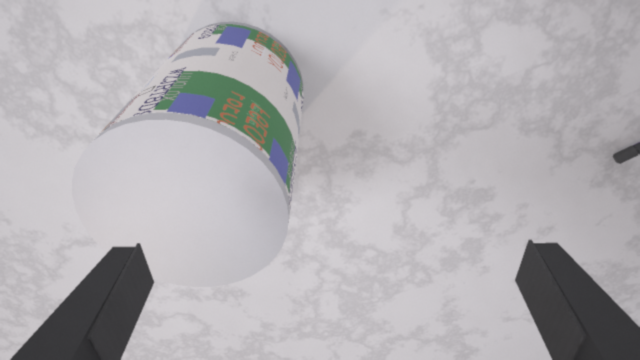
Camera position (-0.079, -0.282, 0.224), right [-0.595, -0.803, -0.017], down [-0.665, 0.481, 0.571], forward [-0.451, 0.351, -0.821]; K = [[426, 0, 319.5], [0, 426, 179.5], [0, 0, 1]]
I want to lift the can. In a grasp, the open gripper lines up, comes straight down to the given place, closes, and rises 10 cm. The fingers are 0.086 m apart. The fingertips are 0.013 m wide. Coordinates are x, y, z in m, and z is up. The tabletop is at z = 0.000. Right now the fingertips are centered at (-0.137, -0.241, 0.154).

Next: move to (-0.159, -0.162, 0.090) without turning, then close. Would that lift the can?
No

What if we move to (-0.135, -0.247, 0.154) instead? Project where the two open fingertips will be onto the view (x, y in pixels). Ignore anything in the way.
(156, 246) and (542, 242)
